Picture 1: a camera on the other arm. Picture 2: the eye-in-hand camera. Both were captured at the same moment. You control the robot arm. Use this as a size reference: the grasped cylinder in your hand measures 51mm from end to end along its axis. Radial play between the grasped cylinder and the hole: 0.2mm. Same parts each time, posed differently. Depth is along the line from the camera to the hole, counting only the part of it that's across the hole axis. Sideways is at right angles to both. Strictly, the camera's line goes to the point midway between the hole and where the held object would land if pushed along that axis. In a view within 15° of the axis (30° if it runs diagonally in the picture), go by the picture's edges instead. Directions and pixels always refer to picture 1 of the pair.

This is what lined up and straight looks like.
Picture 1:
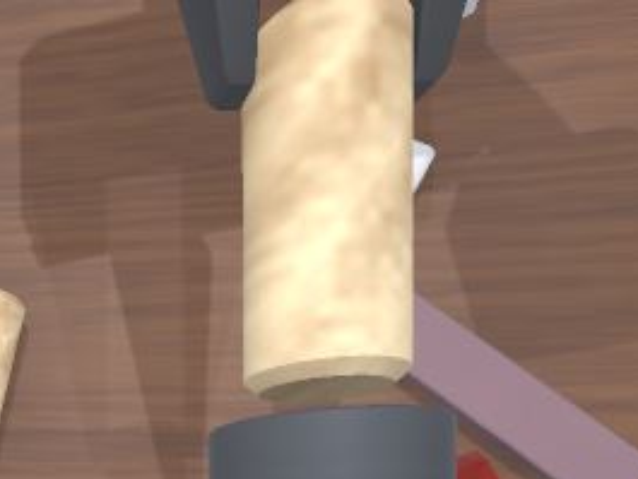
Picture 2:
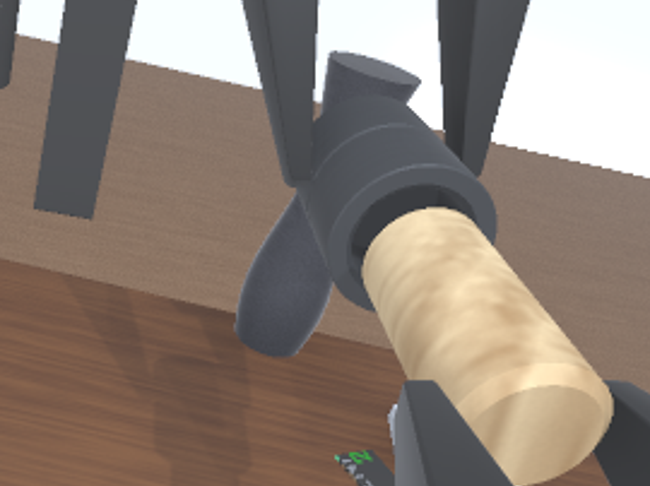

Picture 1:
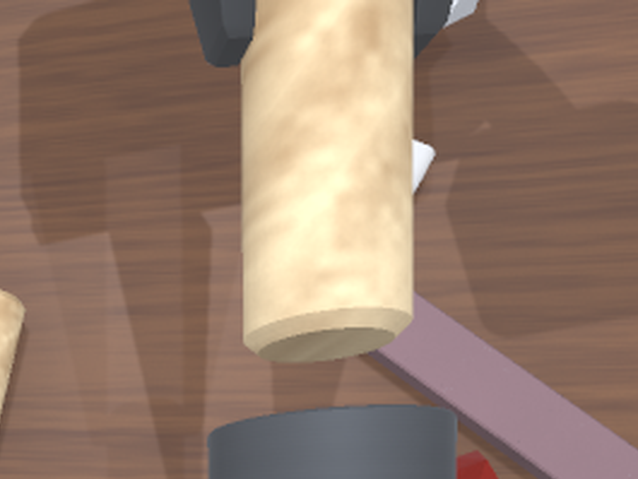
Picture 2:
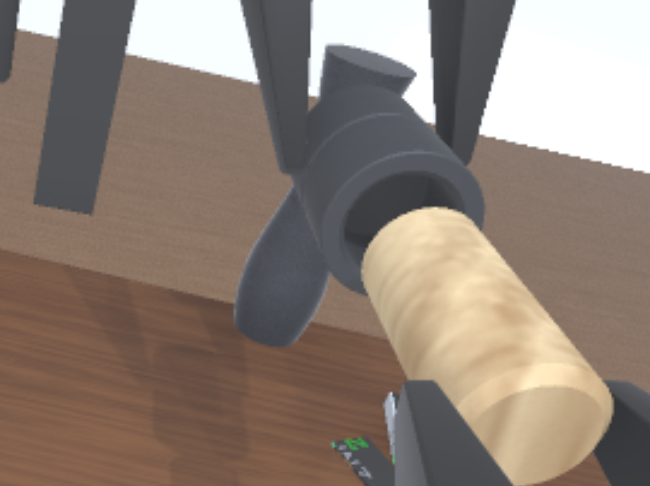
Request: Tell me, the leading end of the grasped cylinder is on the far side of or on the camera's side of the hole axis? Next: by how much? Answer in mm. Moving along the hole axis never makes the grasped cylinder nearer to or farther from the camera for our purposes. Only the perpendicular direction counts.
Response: 0.0 mm

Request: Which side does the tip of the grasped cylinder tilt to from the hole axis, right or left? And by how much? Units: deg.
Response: 0 degrees

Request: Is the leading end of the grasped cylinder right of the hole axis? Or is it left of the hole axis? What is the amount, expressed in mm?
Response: 0.0 mm

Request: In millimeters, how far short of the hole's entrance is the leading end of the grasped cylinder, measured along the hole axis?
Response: 11.5 mm

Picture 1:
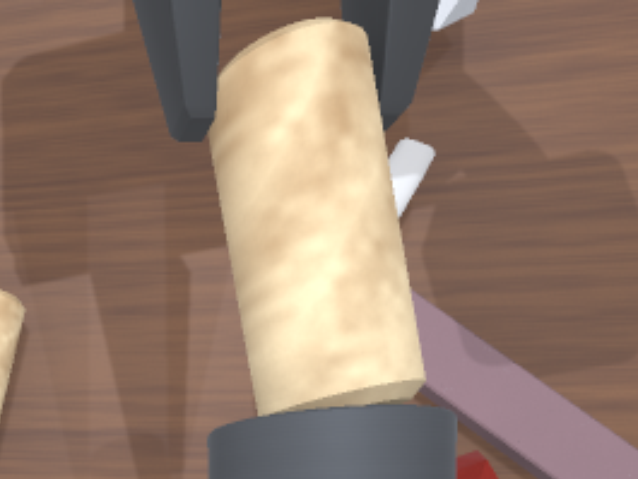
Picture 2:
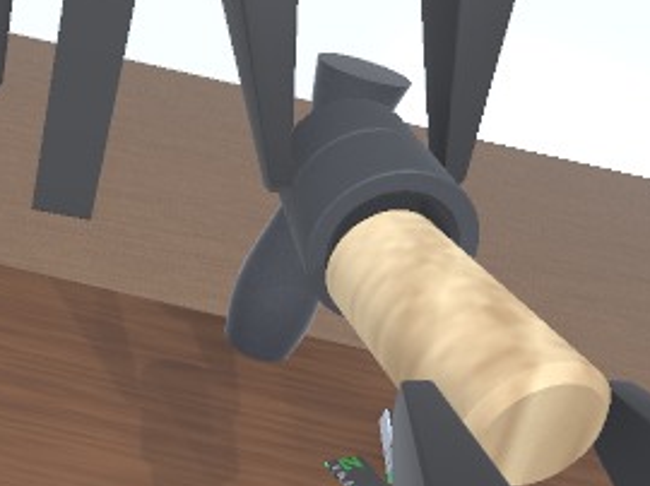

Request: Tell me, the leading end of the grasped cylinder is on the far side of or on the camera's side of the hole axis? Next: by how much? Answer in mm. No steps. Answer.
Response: 1.8 mm to the far side

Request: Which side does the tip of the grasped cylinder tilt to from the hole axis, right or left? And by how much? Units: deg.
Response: 9 degrees right

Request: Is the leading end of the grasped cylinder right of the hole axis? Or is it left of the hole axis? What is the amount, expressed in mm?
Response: 2.2 mm right

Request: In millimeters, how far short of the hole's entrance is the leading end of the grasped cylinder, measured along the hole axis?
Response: 1.7 mm

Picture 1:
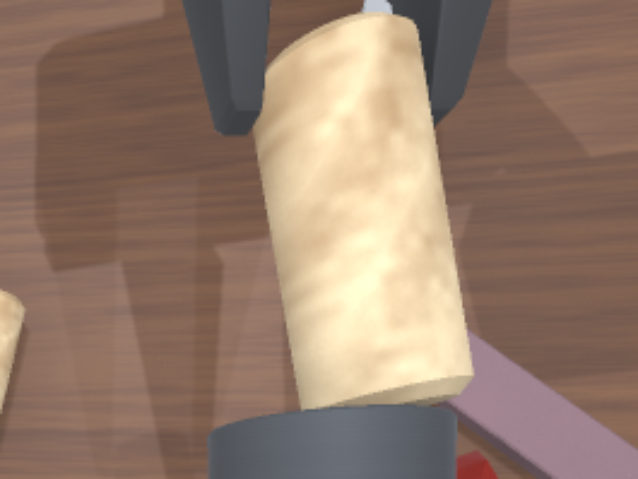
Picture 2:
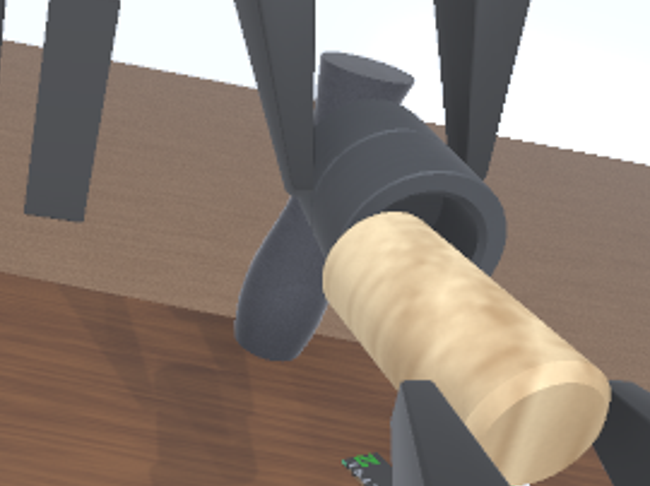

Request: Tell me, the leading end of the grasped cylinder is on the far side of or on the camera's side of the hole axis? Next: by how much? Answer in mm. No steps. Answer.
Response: 4.6 mm to the far side

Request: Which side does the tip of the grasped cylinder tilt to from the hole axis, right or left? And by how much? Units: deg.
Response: 9 degrees right

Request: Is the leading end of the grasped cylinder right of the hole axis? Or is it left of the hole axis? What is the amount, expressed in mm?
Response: 7.9 mm right

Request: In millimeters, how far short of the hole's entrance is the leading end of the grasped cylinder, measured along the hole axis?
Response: 2.1 mm

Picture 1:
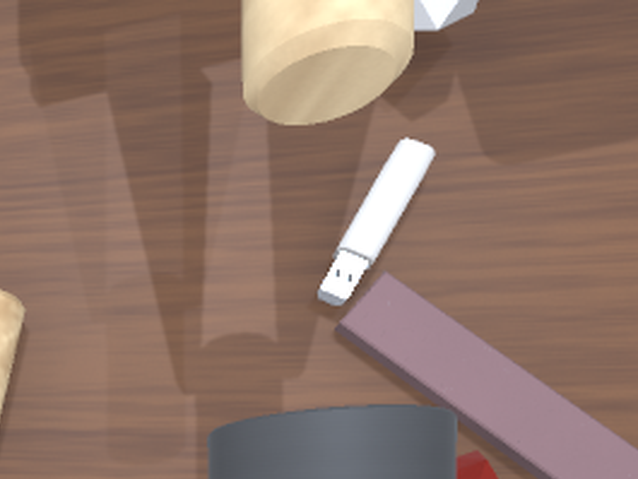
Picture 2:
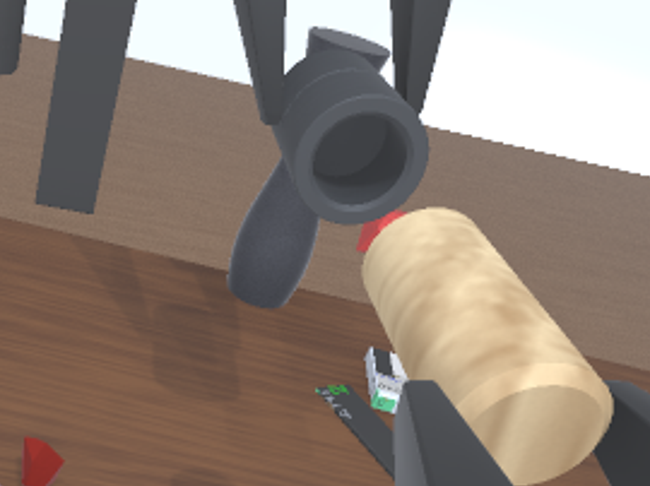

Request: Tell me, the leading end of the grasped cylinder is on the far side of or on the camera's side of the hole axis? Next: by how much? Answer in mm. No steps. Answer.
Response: 0.0 mm

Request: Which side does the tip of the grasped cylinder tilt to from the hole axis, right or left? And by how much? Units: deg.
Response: 0 degrees

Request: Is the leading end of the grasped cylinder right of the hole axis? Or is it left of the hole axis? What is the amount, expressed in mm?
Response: 0.0 mm

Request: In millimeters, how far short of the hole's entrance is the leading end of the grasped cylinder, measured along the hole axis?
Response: 47.8 mm

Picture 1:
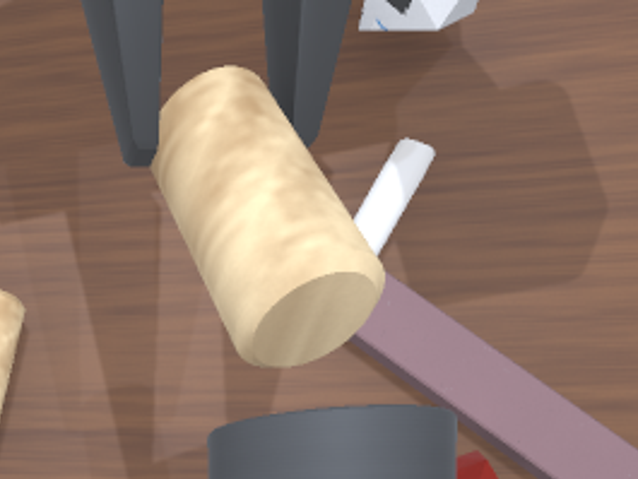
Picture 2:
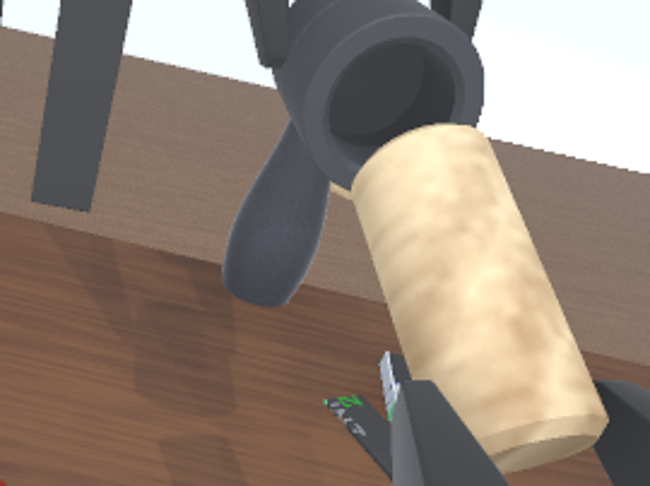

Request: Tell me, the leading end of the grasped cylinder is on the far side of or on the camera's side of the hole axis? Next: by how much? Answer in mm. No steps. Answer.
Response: 3.1 mm to the far side

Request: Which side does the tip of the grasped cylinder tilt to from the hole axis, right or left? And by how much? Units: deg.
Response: 21 degrees right

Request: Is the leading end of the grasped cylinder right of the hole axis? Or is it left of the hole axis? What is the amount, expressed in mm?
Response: 1.5 mm left

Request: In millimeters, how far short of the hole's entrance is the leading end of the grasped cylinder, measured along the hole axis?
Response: 15.9 mm
